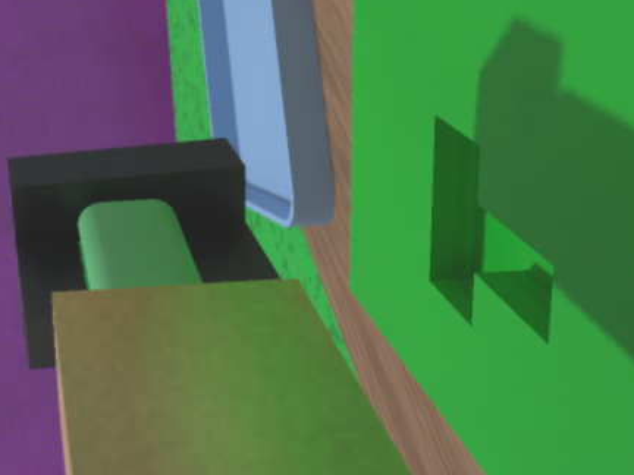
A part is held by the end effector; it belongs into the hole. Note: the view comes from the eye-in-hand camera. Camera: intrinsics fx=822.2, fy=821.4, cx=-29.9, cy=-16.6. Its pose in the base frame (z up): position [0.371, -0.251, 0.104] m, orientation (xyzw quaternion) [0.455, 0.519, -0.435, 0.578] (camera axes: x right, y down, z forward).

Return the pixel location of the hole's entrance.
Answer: (484, 246)
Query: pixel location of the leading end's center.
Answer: (255, 260)
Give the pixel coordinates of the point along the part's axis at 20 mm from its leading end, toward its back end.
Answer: (132, 271)
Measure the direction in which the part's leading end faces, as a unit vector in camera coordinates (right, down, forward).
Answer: [1.00, -0.10, -0.01]
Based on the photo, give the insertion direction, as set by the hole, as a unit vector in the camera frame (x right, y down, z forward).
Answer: [1.00, -0.07, -0.05]
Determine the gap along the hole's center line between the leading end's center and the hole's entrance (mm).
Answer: 38.5
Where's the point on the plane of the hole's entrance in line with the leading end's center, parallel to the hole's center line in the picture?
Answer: (498, 246)
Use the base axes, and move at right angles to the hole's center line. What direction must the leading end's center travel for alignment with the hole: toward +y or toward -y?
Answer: -y
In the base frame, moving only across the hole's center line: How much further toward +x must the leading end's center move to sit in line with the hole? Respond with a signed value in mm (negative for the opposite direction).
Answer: 2.1
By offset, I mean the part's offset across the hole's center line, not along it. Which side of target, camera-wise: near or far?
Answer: Near.
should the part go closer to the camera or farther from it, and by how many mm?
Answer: farther from the camera, 4.2 mm
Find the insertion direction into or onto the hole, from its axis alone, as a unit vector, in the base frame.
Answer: [0.00, 0.00, -1.00]
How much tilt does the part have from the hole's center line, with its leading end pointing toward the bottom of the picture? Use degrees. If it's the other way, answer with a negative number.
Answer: -2
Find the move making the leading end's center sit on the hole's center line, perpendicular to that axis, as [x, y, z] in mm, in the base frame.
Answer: [2.1, -3.7, 0.0]
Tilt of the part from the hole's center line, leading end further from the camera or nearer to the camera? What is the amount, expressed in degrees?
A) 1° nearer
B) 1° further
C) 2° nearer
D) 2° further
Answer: D
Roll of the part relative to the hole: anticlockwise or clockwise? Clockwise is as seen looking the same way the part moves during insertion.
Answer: clockwise
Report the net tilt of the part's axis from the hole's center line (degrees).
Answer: 2
